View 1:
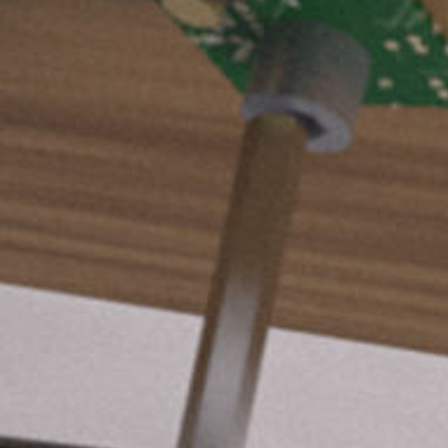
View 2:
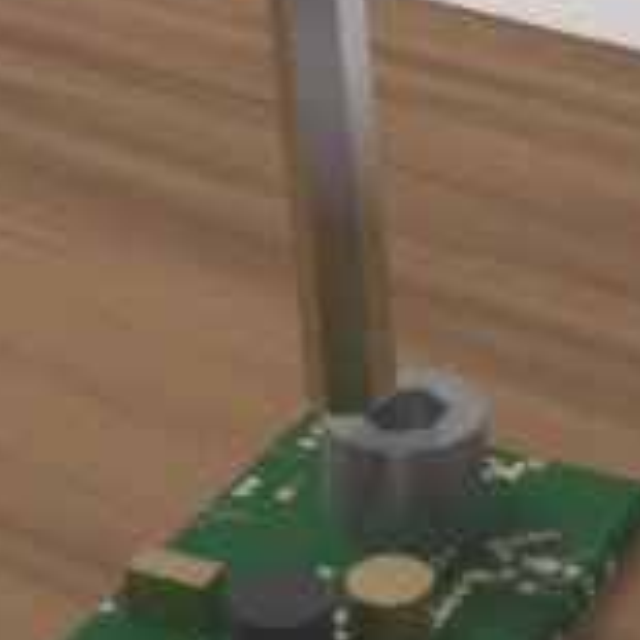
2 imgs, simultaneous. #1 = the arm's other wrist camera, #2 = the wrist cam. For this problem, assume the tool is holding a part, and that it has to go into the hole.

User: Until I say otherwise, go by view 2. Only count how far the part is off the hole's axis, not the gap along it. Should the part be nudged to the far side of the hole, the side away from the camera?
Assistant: Yes
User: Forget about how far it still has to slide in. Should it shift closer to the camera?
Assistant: No
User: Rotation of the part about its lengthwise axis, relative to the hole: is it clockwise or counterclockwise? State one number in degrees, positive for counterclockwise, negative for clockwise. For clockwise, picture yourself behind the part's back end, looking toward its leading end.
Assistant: -3
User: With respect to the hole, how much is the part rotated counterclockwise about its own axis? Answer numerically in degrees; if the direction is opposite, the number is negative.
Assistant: -3
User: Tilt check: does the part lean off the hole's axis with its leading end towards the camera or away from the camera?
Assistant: towards
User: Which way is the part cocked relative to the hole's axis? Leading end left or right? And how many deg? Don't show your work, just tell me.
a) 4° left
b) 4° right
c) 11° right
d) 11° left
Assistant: b
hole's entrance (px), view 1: [296, 123]
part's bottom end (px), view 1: [278, 124]
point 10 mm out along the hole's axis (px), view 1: [272, 205]
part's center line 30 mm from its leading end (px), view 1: [223, 386]
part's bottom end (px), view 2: [353, 400]
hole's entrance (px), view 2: [404, 409]
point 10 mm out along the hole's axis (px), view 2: [404, 291]
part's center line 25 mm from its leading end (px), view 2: [323, 84]
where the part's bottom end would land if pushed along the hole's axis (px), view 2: [353, 438]
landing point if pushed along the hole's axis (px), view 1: [285, 98]
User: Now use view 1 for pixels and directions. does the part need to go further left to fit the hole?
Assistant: no
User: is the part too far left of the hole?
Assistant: yes
